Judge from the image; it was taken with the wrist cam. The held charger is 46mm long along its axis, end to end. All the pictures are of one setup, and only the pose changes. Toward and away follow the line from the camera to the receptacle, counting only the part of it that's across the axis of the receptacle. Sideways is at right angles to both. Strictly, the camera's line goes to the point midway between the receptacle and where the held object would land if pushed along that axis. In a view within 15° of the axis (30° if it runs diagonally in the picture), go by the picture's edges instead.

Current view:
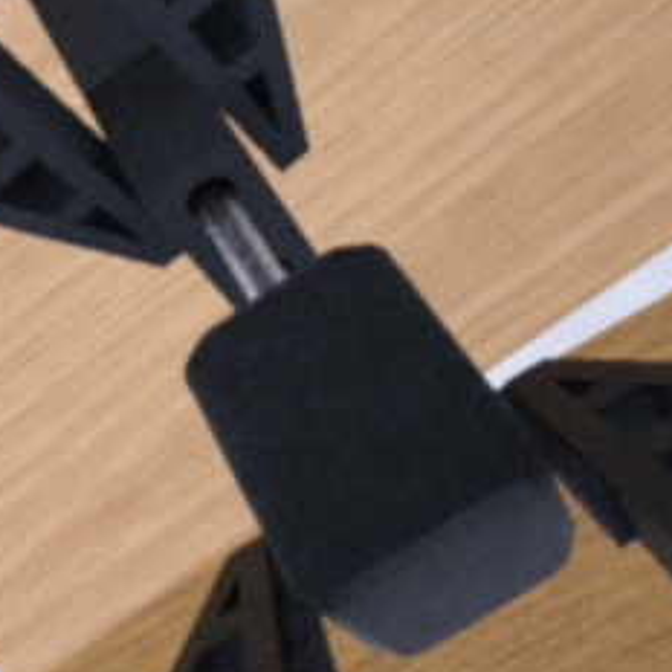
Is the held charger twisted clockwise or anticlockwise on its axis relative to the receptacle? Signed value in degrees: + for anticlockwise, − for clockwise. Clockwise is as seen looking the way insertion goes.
0
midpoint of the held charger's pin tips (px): [243, 240]
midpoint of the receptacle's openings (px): [243, 239]
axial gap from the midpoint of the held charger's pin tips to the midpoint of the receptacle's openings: 0.01 cm

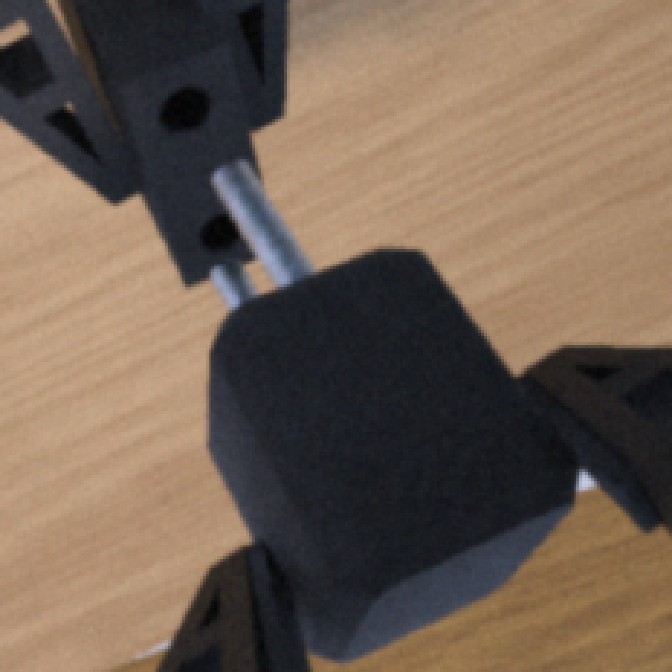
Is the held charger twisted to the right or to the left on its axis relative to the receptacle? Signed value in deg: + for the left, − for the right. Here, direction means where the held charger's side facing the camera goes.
-8
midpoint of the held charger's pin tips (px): [226, 222]
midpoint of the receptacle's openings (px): [205, 176]
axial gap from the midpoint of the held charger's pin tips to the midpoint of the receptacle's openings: 0.43 cm

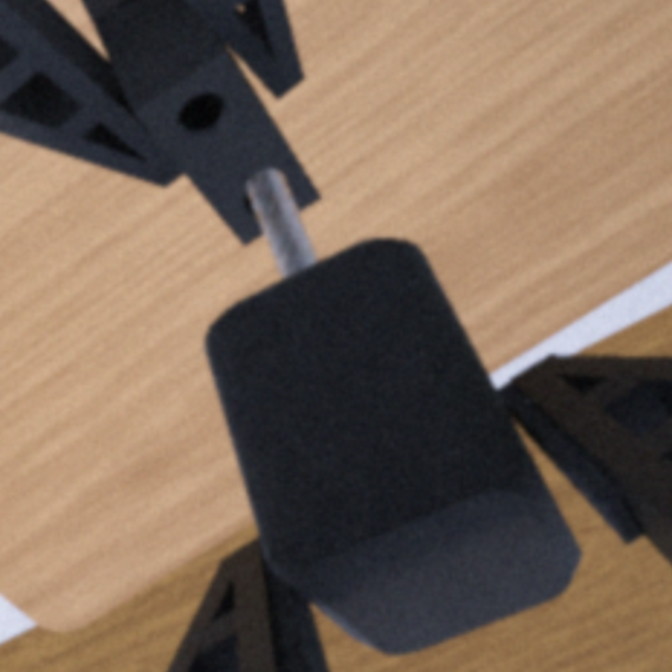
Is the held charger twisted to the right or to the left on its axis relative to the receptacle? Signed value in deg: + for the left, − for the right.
-1
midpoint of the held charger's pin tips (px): [295, 227]
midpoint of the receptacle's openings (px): [235, 158]
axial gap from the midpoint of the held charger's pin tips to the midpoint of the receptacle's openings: 1.27 cm

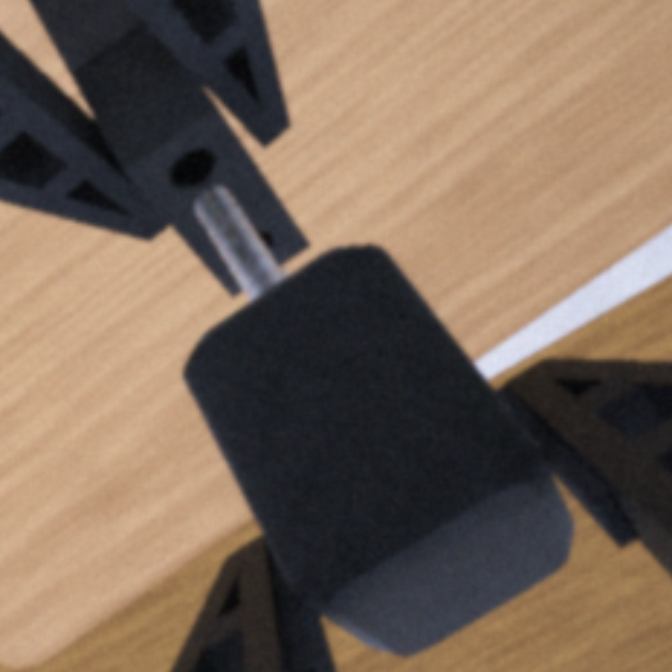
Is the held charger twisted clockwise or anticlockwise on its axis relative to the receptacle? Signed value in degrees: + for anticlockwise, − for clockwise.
0
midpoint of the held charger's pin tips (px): [242, 240]
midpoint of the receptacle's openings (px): [226, 212]
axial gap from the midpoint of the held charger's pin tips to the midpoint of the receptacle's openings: 0.55 cm
